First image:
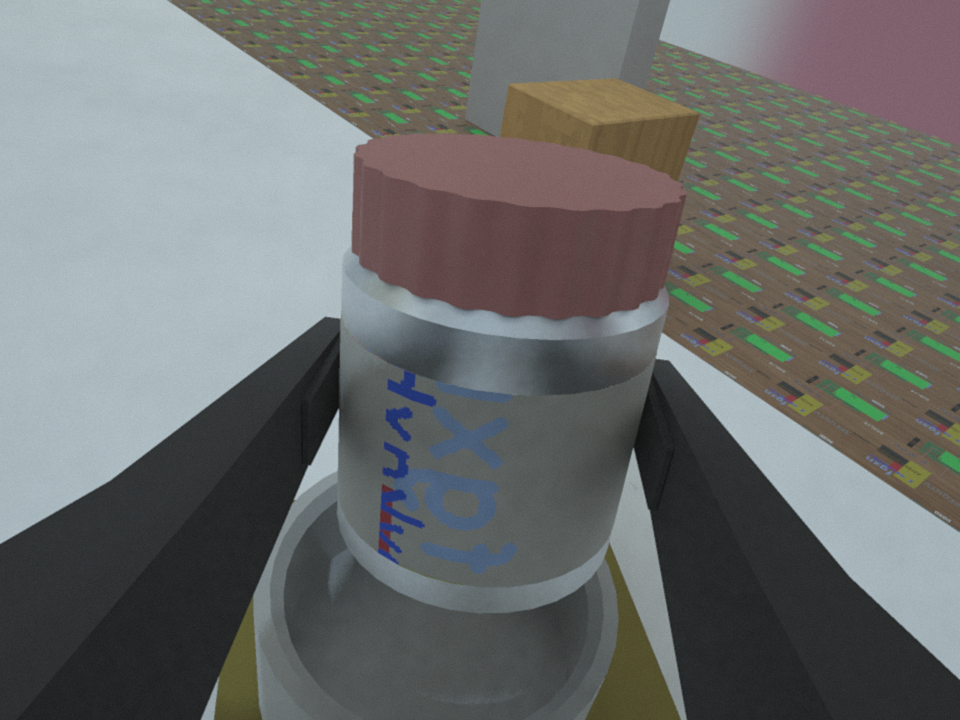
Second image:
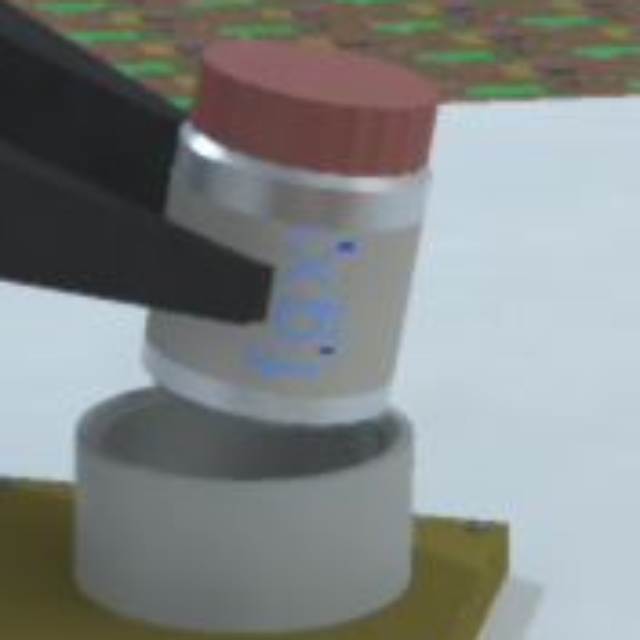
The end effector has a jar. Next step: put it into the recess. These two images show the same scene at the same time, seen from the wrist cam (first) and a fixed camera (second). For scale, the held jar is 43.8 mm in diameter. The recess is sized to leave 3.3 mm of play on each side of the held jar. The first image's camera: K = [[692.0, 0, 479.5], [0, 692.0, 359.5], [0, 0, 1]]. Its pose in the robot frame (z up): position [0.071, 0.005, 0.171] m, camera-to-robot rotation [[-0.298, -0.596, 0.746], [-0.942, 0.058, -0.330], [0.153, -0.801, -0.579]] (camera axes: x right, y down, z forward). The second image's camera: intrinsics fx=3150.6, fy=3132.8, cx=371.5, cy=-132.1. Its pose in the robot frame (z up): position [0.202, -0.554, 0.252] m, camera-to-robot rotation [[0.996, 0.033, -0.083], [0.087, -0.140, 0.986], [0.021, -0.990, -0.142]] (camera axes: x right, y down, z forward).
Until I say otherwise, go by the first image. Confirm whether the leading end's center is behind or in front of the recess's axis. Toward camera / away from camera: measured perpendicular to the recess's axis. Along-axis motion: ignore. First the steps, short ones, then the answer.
The first image: leading end at (473, 517), recess at (441, 576)
The second image: leading end at (262, 387), recess at (245, 428)
Let g be the gap along the axis, d the offset away from the first image's camera, and s the offset to the right in the first image
s ≈ 3.1 mm
In the first image it looks 9.9 mm out along the axis: 0.6 g + 0.8 d - 0.02 s = 9.9
In the second image it looks 7.0 mm out along the axis: 0.95 g - 0.17 d - 0.27 s = 7.0
Solving: g = 9.2 mm, d = 5.5 mm
Answer: Behind

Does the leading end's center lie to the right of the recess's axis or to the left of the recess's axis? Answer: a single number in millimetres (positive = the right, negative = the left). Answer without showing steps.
3.1

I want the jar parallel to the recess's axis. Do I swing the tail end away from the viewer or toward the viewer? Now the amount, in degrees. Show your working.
Leading end at (473, 517)
50 mm back along its center line: (513, 219)
If it were straight, that would be at (533, 243)
The difference has a component of 24.4 px away from the viewer
At about 3.31 px/mm, that's 24.4 / 3.31 = 7.4 mm
Its tail end leans asin(7.4 / 50) = 9° that way, so its leading end points toward the viewer
Answer: 9 degrees toward

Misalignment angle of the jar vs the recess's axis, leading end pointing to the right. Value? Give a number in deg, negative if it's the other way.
4

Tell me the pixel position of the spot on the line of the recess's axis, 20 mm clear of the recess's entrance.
(458, 492)

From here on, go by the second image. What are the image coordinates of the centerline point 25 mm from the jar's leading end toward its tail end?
(288, 251)

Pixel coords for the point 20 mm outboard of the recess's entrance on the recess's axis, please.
(246, 318)

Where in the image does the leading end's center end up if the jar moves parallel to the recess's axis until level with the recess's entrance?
(262, 438)

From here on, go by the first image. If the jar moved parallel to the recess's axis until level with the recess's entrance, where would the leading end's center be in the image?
(465, 553)

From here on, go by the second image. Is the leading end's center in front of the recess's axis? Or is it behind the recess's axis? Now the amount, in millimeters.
5.6 mm in front

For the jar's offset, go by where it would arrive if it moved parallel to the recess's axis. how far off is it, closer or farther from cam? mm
closer, 5.6 mm
